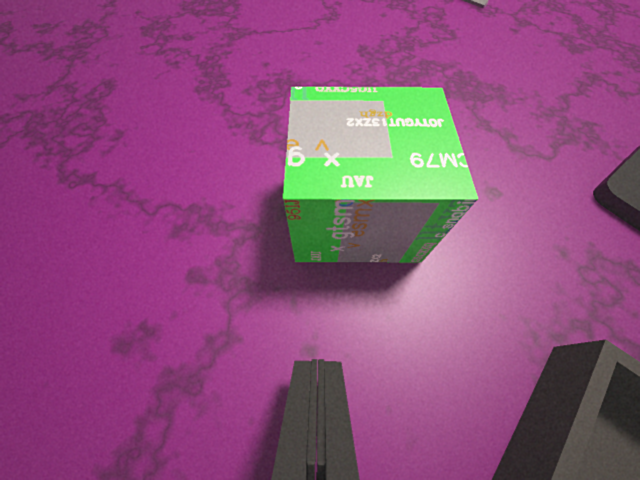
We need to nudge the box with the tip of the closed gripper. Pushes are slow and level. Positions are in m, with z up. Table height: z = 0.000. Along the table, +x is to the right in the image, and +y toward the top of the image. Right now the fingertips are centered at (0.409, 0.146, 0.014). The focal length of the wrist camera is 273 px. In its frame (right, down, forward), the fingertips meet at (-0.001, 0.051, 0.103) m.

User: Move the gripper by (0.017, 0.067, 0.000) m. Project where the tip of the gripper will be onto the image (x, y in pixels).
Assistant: (352, 221)

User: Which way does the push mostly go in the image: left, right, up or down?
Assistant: up

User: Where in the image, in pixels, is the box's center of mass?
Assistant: (362, 182)

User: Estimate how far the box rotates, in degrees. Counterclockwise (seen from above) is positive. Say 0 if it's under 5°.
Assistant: 0

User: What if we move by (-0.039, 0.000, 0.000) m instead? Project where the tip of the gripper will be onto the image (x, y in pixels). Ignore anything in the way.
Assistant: (214, 375)
